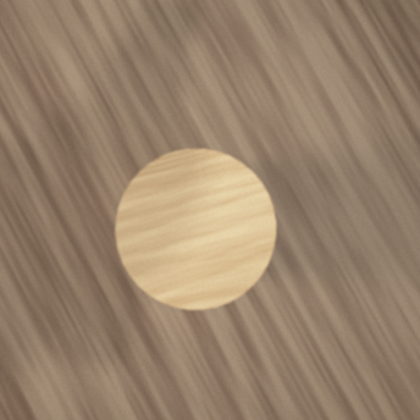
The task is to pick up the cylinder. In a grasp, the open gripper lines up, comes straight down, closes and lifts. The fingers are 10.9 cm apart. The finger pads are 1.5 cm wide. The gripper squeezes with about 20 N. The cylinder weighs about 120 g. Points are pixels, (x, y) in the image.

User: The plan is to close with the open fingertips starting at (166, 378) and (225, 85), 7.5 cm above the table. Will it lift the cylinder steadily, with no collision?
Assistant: No.
